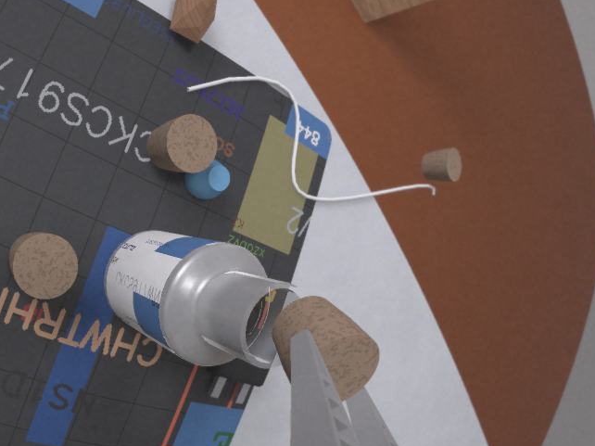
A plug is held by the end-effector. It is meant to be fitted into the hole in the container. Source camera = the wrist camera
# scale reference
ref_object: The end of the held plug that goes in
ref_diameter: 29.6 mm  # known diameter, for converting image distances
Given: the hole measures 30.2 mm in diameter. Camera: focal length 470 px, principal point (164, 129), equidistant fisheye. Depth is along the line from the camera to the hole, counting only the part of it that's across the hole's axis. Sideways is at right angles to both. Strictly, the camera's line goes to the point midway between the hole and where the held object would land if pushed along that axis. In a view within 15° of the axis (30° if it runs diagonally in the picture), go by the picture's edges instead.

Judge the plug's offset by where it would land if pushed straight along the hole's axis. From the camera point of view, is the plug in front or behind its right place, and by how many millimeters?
Behind, 5 mm
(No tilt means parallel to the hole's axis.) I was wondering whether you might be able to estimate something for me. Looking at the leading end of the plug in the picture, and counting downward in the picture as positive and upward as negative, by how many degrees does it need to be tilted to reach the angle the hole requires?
+24°
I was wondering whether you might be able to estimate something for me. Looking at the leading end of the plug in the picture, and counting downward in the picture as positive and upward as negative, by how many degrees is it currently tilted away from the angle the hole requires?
-24°
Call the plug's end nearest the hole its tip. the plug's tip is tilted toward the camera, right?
no
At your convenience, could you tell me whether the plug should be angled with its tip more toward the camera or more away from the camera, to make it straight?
Toward
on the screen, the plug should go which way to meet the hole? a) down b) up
a
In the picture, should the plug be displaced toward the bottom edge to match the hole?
Yes
